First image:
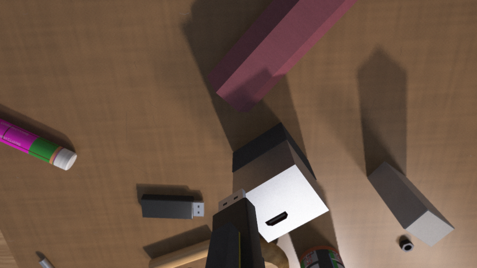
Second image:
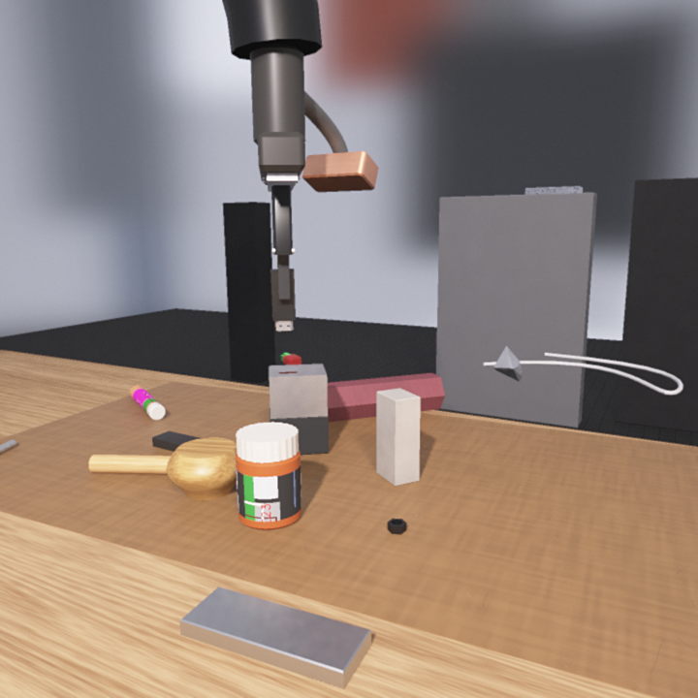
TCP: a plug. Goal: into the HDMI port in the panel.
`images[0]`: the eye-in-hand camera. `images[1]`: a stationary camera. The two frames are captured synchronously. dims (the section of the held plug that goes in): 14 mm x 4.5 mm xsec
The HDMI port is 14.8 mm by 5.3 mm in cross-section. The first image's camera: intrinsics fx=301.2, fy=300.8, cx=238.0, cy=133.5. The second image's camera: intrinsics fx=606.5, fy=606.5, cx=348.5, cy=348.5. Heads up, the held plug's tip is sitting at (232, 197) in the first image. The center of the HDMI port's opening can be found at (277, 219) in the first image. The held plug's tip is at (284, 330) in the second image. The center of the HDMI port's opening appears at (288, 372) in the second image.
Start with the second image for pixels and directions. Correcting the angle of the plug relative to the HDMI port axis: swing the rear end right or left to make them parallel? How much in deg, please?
right, 0.5°
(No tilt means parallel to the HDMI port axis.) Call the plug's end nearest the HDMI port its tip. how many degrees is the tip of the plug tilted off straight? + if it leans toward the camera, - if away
-6.2°
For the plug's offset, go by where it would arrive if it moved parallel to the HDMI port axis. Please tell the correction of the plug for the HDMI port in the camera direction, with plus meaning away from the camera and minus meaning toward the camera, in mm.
-43.7 mm
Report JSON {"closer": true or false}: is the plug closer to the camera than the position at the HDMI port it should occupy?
{"closer": false}
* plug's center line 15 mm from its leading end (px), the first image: (234, 220)
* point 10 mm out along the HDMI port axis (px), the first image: (279, 231)
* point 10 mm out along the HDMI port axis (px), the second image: (287, 360)
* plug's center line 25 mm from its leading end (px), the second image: (283, 300)
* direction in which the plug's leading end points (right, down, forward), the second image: [0.00, 0.95, 0.30]
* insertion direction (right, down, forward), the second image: [0.01, 0.98, 0.20]
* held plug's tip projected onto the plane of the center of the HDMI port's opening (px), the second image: (285, 360)
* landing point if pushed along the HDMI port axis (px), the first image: (233, 169)
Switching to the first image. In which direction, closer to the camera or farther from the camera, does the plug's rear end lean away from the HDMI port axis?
farther
